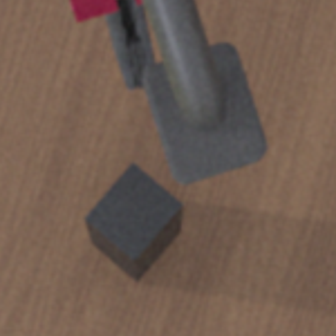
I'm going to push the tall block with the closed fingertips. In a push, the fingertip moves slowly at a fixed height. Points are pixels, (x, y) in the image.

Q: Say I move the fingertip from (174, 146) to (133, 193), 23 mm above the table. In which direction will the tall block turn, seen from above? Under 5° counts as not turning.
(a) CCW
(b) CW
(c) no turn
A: a
